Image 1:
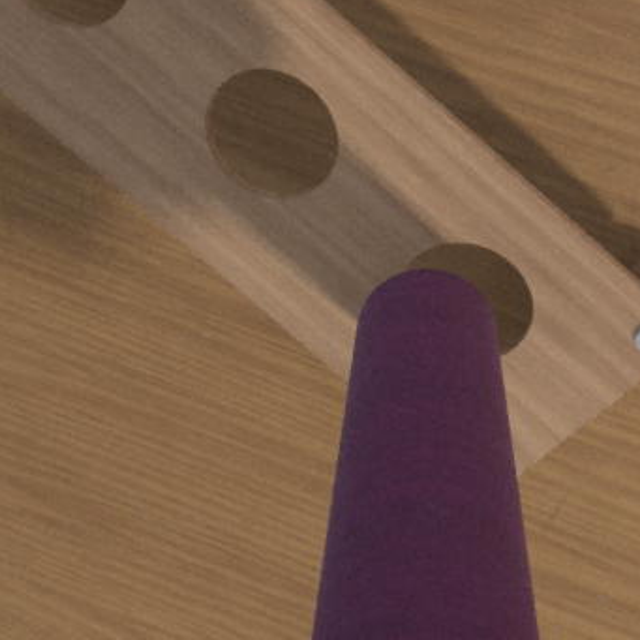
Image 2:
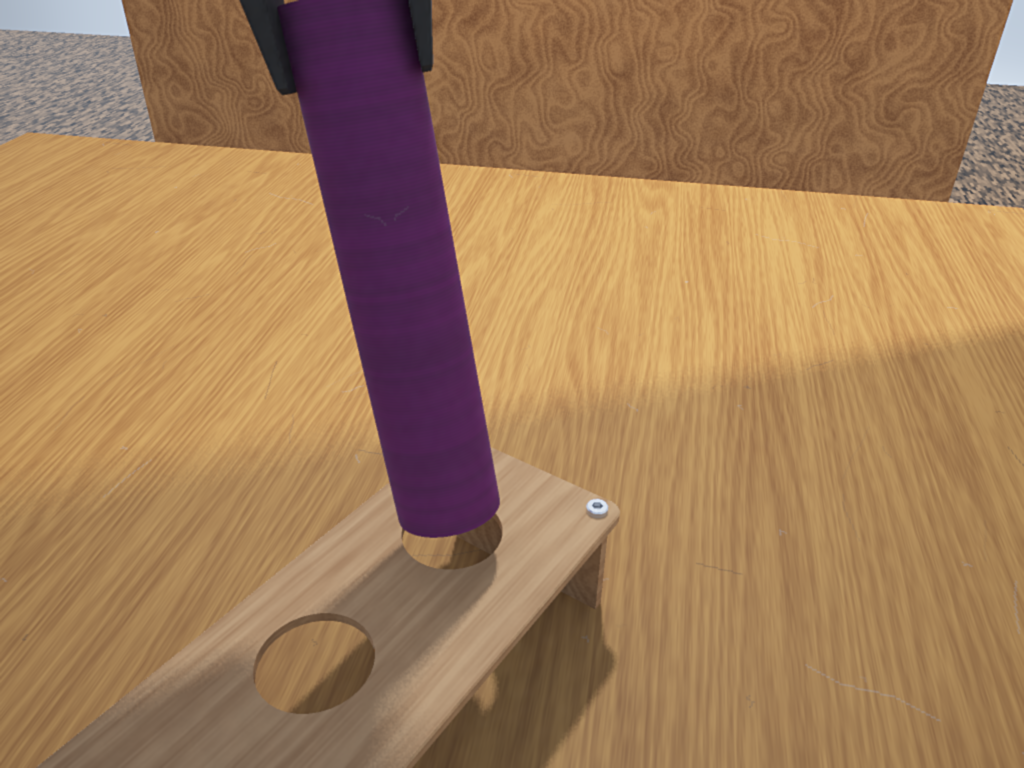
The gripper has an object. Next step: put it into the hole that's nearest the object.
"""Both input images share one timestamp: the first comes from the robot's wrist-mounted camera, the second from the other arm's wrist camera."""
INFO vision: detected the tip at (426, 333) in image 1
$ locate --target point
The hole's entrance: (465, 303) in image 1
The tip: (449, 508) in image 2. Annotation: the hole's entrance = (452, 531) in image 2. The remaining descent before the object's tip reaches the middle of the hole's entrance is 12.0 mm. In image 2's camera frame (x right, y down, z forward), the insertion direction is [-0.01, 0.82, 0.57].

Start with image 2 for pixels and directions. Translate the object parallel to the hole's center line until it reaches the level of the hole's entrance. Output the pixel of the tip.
(451, 544)
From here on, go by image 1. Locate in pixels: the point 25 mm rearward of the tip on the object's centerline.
(426, 402)
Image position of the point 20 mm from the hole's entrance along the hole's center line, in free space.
(442, 364)
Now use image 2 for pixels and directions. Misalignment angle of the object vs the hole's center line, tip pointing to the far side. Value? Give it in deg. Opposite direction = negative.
-13
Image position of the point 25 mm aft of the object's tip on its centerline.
(429, 412)
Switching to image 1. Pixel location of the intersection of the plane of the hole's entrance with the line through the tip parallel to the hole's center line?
(440, 298)
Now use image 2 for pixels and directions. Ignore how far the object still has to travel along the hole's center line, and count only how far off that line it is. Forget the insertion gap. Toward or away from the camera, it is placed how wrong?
Too much toward the camera
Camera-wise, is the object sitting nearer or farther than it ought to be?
nearer
